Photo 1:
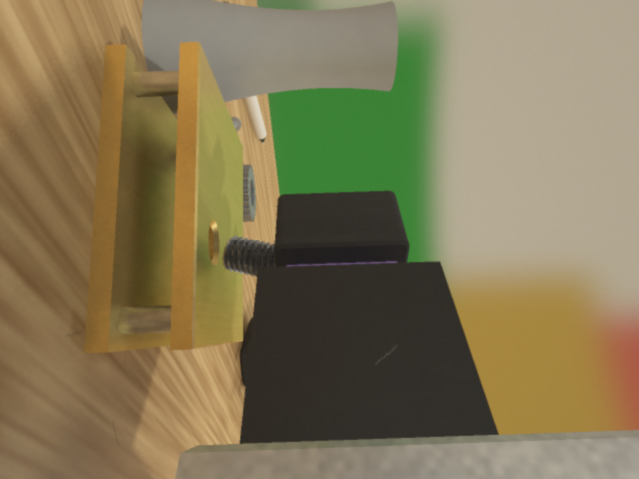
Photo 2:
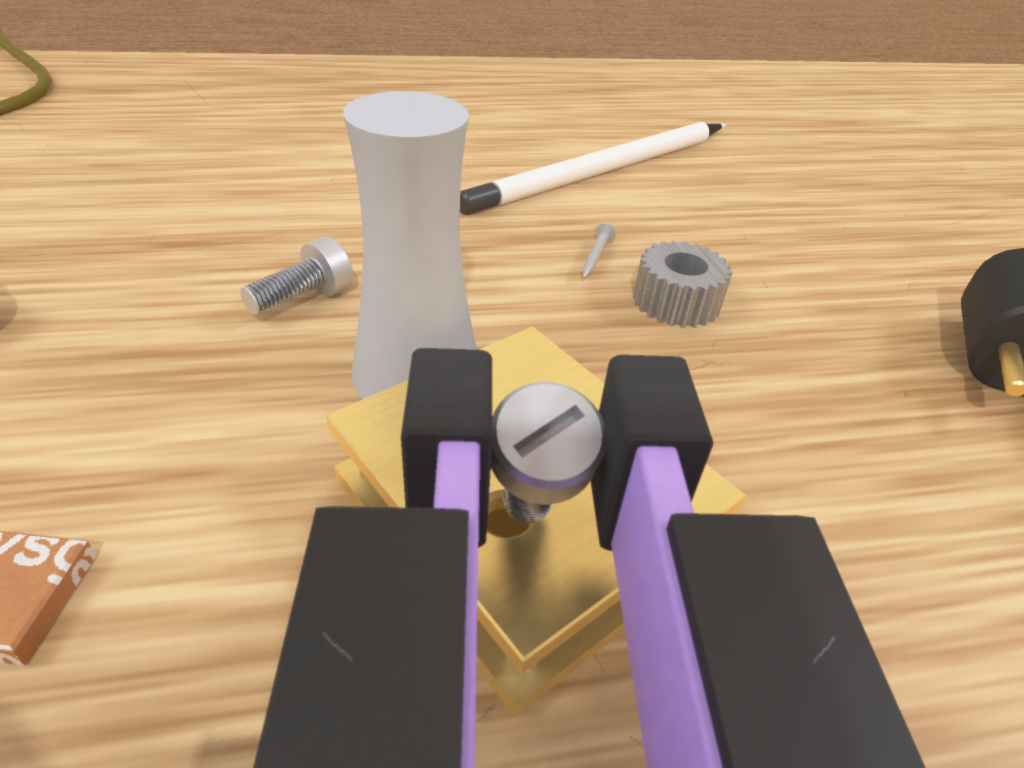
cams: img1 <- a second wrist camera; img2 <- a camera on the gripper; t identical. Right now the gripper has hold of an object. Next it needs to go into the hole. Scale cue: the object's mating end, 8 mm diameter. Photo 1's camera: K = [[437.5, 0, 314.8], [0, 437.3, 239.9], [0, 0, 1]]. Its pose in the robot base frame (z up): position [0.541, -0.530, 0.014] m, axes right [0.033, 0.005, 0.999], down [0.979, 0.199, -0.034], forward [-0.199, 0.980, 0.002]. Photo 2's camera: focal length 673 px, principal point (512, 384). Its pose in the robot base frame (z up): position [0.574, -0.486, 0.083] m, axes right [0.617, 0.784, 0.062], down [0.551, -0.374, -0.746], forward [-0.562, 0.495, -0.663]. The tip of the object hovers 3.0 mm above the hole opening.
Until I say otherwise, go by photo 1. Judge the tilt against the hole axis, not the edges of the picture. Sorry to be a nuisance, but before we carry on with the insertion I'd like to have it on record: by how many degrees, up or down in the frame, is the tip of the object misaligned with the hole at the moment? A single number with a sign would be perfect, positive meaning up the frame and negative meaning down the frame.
+14°
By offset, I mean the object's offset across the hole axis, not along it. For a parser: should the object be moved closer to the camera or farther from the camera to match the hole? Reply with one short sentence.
It should be moved closer to the camera.
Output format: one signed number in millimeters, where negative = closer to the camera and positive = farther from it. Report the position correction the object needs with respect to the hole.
-2.3
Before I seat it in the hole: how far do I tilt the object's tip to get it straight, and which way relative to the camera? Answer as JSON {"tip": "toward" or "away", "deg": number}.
{"tip": "toward", "deg": 14}
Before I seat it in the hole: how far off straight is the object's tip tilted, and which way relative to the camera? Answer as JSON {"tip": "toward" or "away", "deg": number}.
{"tip": "away", "deg": 14}
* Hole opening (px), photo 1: (213, 243)
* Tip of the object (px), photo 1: (230, 252)
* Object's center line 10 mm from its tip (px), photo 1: (273, 262)
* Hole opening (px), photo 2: (506, 513)
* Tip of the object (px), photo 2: (527, 501)
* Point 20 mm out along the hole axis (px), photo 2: (514, 428)
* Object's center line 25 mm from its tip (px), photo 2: (546, 439)
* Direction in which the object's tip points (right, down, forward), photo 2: [-0.08, 0.48, 0.87]
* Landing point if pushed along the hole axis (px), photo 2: (525, 512)
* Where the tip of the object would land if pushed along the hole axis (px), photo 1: (216, 253)
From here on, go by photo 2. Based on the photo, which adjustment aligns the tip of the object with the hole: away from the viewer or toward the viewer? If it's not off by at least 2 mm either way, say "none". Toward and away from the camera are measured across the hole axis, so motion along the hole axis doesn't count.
none
